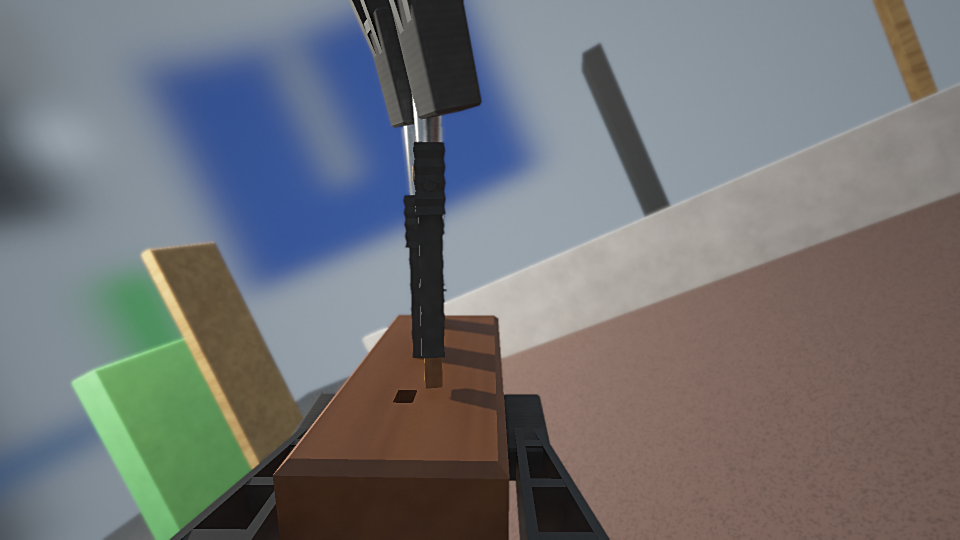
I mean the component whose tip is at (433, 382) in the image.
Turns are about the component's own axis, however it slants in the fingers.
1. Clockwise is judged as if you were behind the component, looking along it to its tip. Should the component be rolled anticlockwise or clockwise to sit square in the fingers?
Anticlockwise
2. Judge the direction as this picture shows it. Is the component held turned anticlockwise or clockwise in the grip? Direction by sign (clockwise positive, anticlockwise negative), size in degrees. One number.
19
